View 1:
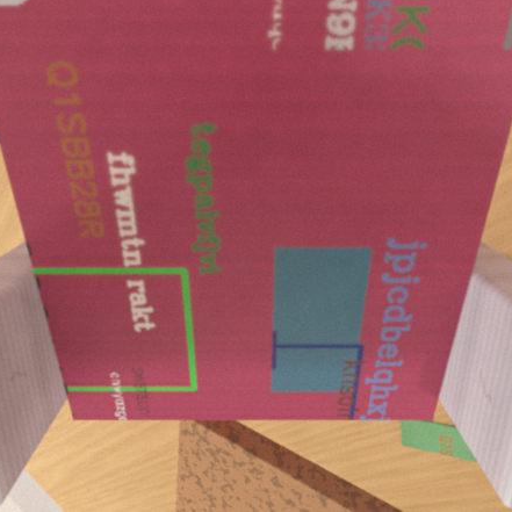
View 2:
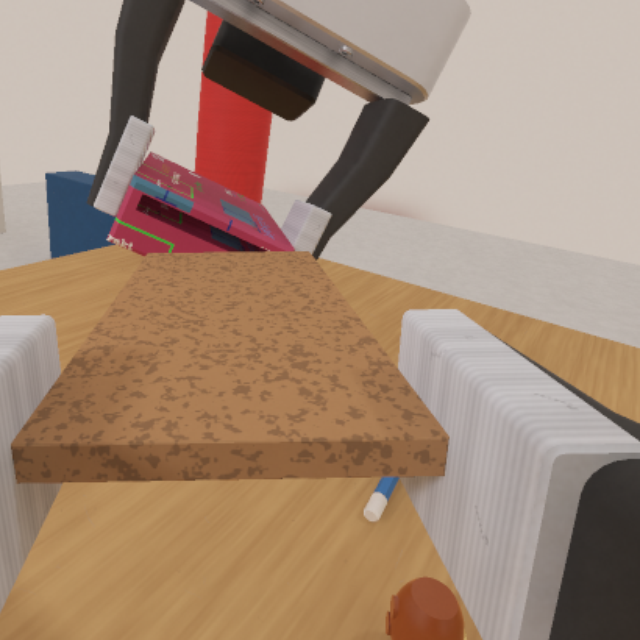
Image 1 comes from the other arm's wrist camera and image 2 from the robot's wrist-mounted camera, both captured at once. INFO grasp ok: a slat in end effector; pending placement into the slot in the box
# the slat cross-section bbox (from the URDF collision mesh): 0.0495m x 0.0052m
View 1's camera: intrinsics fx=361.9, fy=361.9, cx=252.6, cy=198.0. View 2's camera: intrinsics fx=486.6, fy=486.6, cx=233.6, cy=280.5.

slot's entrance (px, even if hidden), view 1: [249, 389]
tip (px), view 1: [281, 457]
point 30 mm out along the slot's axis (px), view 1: [250, 488]
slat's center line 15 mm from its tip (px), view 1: [273, 502]
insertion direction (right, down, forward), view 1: [0.00, -0.93, -0.38]
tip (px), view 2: [228, 260]
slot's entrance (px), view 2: [207, 232]
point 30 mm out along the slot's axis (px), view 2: [211, 259]
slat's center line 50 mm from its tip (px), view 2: [229, 315]
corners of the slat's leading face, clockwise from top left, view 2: [147, 253], [308, 251], [308, 267], [148, 269]
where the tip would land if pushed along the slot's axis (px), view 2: [224, 242]
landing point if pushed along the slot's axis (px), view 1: [284, 387]

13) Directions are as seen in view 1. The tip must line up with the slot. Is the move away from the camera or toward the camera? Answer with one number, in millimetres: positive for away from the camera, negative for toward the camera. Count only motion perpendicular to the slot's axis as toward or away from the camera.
-1

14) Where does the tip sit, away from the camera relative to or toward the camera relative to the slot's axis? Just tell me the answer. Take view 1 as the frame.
away

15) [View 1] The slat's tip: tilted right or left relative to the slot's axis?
right

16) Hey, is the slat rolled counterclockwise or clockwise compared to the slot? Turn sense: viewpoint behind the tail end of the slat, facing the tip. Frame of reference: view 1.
counterclockwise

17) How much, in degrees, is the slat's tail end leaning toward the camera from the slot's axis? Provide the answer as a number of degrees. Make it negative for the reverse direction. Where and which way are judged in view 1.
3

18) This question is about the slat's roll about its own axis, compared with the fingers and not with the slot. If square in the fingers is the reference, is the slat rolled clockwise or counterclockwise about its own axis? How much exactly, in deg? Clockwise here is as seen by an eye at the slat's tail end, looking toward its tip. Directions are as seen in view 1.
0°
